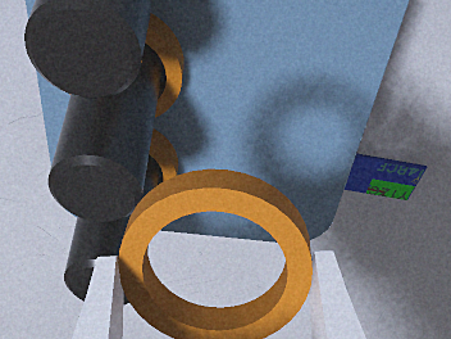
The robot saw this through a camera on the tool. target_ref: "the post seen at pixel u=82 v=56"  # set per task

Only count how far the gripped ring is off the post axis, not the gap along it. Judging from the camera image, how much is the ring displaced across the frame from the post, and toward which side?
23 mm toward the right

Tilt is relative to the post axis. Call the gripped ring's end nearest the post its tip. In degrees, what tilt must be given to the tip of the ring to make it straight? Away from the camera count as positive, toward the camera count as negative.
-17°

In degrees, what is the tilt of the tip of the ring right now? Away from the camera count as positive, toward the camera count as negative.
+17°

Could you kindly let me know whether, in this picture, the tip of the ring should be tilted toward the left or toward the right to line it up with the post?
The tip should be tilted toward the left.

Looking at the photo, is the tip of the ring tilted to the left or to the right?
To the right.

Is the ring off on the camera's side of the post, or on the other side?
the other side

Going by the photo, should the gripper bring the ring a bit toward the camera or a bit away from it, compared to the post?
A bit toward the camera, 8 mm.

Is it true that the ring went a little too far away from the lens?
Yes
